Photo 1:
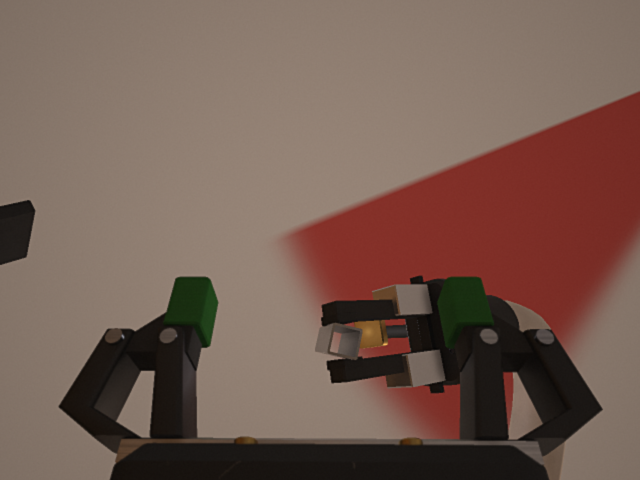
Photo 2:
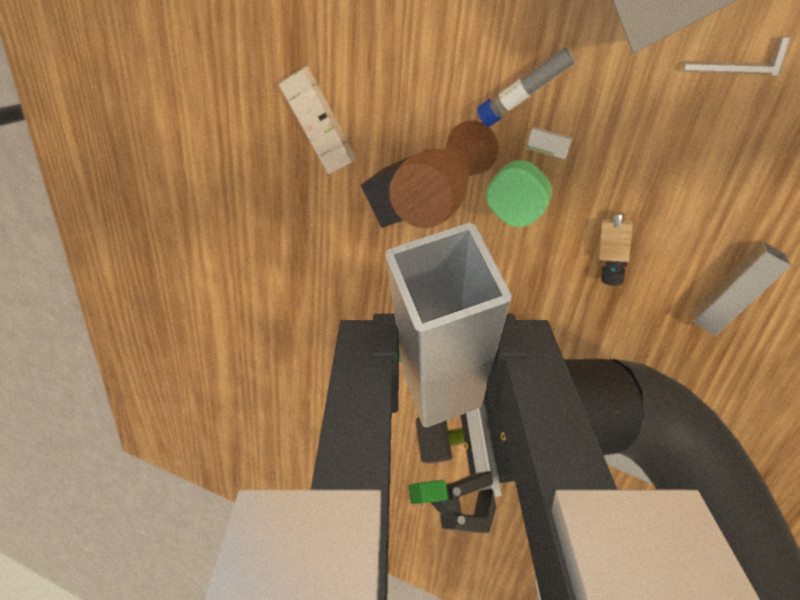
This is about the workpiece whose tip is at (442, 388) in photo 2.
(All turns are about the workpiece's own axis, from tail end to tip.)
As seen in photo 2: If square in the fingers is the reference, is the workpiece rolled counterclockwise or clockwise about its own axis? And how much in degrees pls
Counterclockwise, 20°
